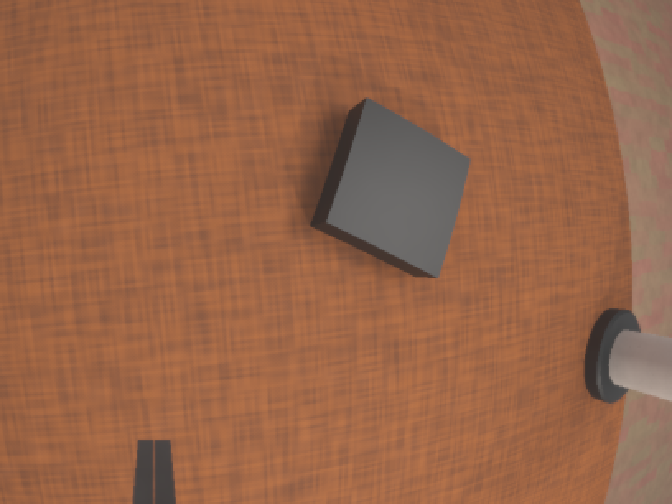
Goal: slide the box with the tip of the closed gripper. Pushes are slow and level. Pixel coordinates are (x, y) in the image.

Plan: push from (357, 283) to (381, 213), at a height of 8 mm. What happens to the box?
It slides along with almost no turn.
